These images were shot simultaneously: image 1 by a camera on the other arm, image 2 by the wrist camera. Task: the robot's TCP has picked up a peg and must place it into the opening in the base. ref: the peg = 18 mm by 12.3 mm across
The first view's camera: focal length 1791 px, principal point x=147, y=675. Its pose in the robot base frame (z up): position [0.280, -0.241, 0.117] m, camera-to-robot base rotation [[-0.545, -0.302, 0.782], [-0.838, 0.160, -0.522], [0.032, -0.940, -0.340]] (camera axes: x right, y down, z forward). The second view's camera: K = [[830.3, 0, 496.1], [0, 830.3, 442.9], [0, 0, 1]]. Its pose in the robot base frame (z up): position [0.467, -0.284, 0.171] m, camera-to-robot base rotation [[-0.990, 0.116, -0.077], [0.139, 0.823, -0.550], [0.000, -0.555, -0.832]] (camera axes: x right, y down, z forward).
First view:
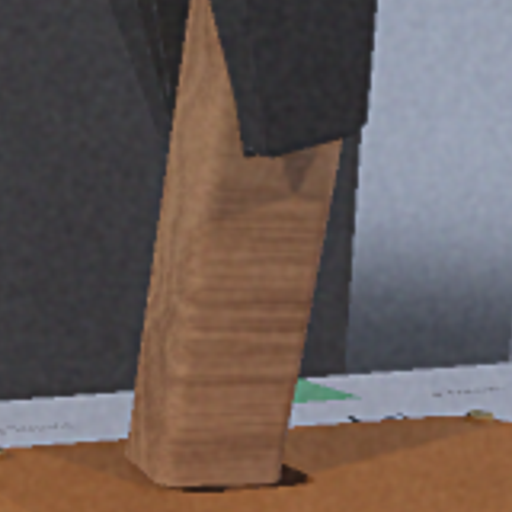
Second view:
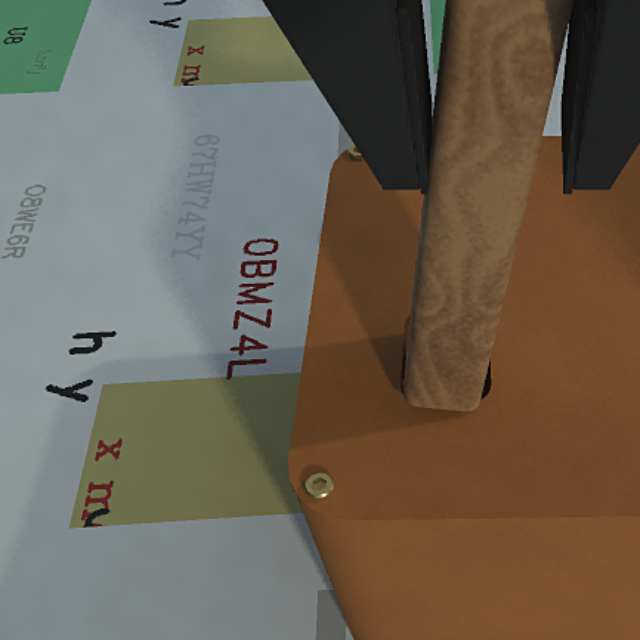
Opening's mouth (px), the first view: x=229, y=475
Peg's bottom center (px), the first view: x=202, y=466
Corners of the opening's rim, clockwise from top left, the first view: x=132, y=468, x=269, y=457, x=327, y=482, x=184, y=495
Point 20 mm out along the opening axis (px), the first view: x=236, y=319
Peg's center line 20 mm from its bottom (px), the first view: x=227, y=314
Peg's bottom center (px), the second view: x=443, y=366
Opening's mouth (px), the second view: x=446, y=354
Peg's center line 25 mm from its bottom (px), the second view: x=463, y=249
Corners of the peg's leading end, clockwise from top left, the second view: x=409, y=322, x=480, y=330, x=480, y=413, x=402, y=405
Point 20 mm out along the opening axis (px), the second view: x=439, y=267
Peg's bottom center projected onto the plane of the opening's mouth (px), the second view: x=443, y=371
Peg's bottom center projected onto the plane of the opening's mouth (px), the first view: x=201, y=477
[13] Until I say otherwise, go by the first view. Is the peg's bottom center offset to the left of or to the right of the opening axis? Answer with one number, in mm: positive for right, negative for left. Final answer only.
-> -4
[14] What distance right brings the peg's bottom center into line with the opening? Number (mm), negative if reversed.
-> 4
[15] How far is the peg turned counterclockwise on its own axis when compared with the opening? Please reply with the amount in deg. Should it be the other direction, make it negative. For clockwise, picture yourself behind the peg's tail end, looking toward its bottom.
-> -1.0
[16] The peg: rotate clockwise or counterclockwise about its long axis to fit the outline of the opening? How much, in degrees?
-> Counterclockwise, 1.0 degrees
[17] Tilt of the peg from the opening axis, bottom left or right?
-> Left
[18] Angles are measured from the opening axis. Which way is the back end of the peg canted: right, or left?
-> It's canted right.
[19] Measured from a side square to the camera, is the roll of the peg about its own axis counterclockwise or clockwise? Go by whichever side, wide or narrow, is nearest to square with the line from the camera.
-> Counterclockwise
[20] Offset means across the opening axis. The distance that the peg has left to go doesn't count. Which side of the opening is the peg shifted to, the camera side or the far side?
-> The camera side, 1 mm.
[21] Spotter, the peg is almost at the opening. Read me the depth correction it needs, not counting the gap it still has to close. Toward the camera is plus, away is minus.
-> -1 mm
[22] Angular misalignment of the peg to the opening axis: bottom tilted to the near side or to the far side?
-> Far side
